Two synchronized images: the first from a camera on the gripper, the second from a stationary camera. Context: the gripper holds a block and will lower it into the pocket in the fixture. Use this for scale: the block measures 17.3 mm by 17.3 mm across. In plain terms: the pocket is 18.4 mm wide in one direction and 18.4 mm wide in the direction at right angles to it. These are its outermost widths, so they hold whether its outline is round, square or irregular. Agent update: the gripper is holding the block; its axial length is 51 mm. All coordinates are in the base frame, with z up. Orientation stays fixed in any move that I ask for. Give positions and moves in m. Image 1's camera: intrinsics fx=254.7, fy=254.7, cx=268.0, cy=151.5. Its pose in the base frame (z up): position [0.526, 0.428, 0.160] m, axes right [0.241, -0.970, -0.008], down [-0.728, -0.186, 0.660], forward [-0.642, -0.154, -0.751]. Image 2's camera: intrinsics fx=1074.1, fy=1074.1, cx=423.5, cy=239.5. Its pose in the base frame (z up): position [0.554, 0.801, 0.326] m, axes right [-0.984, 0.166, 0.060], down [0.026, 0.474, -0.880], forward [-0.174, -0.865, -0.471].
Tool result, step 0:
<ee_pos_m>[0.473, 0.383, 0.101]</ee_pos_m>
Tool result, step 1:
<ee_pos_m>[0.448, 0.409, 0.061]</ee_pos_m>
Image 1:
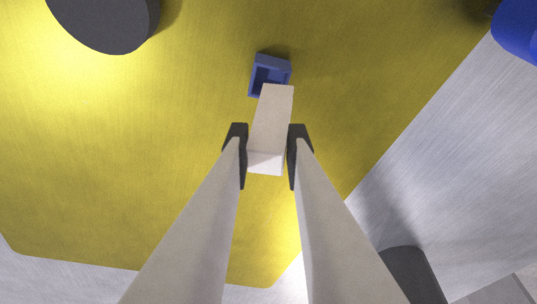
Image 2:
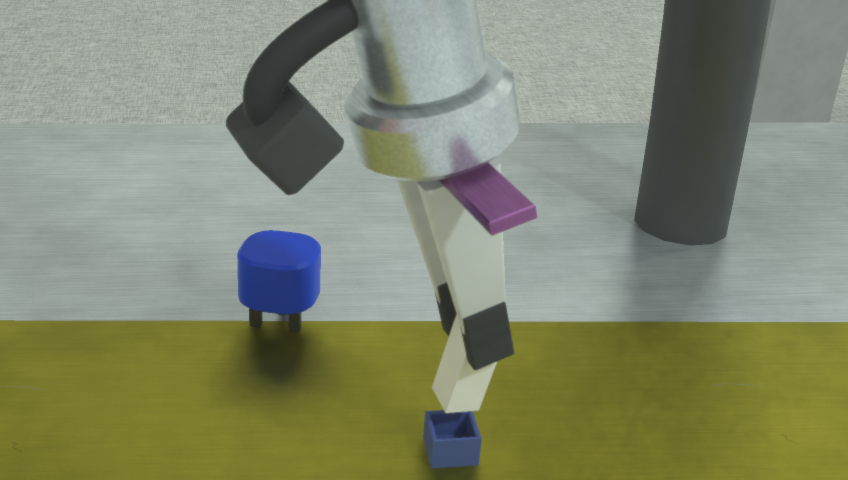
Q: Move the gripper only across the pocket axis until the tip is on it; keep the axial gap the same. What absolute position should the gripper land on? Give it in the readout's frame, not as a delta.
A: [0.449, 0.415, 0.061]
